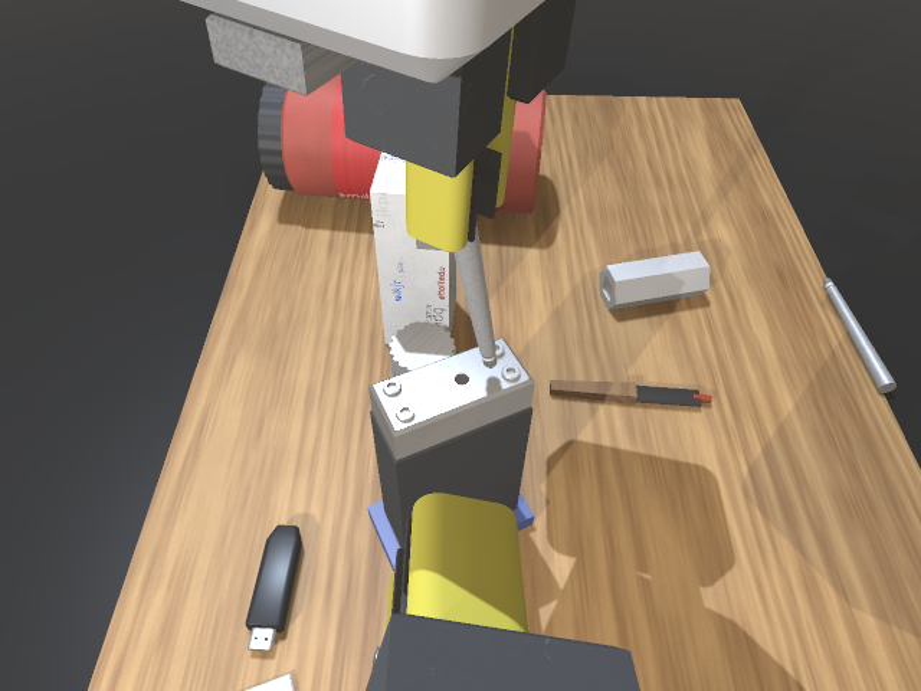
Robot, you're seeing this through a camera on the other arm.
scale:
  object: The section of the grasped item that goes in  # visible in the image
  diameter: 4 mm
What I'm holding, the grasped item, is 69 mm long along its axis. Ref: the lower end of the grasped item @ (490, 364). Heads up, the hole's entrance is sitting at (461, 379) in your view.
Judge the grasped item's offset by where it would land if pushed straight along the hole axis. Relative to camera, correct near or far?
Near
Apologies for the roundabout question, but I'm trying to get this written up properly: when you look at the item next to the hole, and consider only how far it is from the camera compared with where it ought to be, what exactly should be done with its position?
Move it closer to the camera
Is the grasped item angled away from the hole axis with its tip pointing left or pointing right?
Right
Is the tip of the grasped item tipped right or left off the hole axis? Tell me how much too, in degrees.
9 deg right
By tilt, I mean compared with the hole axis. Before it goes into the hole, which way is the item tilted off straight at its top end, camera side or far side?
Camera side
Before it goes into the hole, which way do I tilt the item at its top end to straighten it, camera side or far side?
Far side
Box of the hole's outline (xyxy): [454, 373, 469, 385]
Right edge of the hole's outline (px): (469, 379)
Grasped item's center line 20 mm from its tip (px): (481, 321)
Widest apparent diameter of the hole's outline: 15 px
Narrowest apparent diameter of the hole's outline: 12 px
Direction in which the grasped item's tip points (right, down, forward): [0.15, 0.59, 0.79]
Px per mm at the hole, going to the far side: 2.7
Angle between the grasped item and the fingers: 13 deg
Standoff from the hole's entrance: 5.0 mm
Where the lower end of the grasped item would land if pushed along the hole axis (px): (489, 375)
